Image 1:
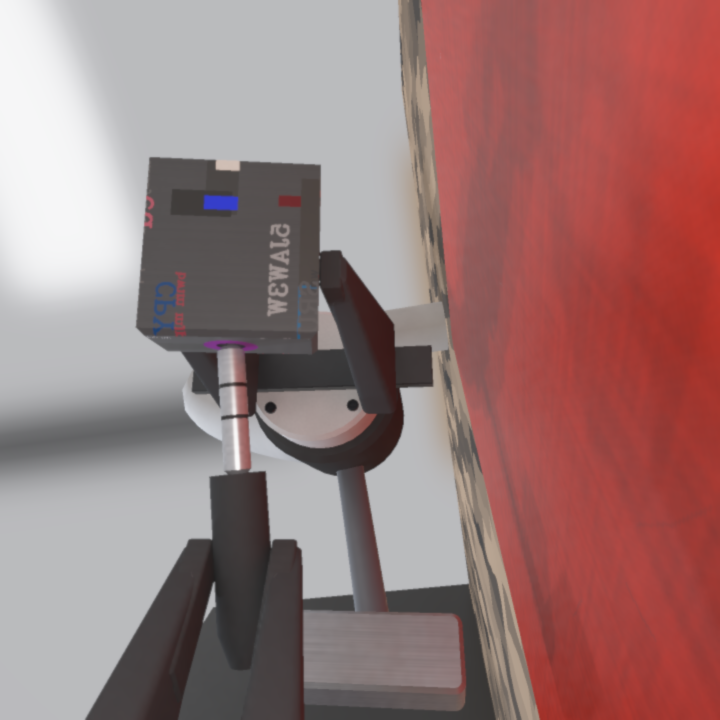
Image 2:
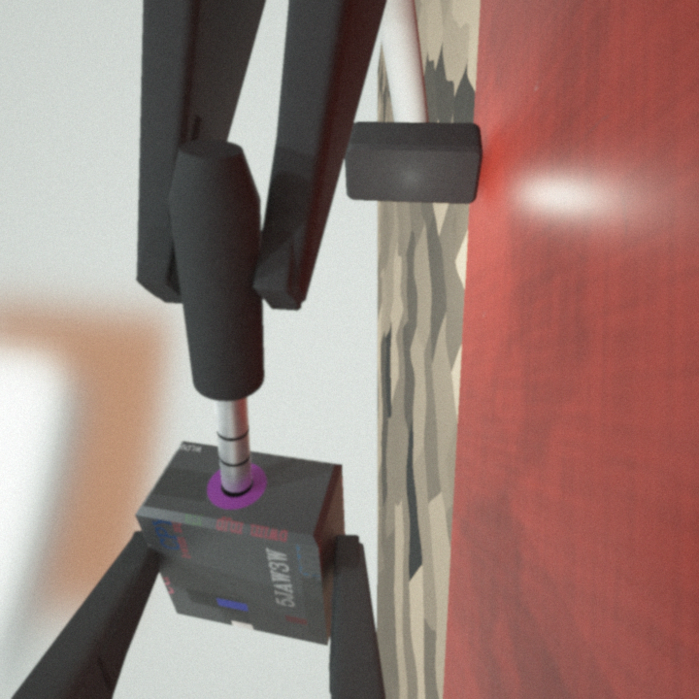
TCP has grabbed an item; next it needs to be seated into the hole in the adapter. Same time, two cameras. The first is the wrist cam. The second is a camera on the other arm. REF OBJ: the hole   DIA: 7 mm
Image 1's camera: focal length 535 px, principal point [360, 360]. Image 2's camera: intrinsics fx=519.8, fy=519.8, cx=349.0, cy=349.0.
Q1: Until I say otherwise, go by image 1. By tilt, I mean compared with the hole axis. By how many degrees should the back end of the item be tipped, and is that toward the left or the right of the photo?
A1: 5.8°, toward the left.
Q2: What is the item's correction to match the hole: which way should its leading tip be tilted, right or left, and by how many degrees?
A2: Right, 5.8 degrees
